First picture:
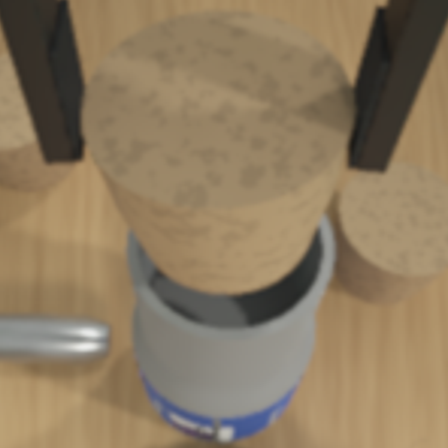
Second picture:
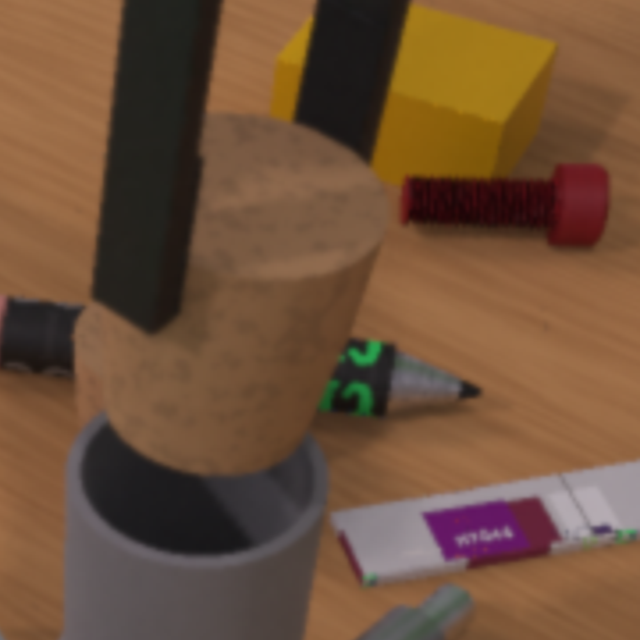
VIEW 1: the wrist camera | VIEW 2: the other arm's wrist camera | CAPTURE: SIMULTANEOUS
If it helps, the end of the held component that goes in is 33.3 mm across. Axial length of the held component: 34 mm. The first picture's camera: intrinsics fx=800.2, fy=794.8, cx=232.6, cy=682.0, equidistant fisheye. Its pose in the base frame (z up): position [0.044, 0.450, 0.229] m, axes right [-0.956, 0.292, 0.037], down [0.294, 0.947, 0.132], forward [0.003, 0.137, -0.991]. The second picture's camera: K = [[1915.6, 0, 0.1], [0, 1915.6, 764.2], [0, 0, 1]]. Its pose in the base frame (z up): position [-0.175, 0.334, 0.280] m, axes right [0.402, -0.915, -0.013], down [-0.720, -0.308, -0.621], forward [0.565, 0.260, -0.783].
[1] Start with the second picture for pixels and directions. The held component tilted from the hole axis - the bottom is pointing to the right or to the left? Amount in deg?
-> Left, 5°

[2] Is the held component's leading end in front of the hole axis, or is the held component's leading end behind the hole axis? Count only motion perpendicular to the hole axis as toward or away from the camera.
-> Behind

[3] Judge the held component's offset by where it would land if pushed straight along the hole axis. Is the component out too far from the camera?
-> Yes

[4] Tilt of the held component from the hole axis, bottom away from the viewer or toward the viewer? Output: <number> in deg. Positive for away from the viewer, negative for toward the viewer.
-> -1
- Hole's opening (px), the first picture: [230, 245]
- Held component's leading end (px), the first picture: [226, 219]
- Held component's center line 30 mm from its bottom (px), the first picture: [218, 118]
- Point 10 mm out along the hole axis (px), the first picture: [232, 222]
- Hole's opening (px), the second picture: [197, 473]
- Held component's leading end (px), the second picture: [206, 404]
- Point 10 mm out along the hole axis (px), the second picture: [202, 419]
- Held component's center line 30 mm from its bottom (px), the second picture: [243, 221]
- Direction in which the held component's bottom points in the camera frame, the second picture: [-0.07, 0.63, 0.77]
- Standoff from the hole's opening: 11.8 mm
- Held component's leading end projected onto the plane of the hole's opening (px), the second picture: [200, 468]
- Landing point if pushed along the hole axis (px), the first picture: [224, 246]
